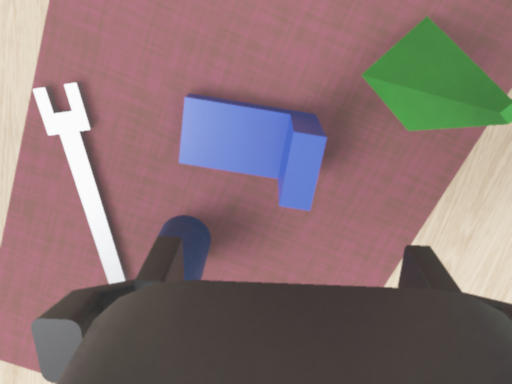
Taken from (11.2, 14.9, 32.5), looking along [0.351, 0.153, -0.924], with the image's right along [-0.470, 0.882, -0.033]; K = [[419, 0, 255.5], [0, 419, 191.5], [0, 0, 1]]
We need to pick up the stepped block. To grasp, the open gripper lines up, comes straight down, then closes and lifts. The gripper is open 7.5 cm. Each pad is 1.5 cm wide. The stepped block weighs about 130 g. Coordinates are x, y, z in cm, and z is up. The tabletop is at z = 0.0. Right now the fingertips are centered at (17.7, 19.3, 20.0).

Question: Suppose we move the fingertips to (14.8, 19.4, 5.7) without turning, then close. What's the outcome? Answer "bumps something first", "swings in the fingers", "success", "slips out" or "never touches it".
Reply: never touches it

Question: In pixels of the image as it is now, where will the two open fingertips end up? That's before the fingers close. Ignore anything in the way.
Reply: (246, 106) and (363, 110)

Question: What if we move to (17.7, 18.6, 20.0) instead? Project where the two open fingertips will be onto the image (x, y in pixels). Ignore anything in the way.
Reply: (164, 249) and (383, 257)

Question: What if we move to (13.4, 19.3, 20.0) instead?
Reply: (240, 154) and (483, 161)
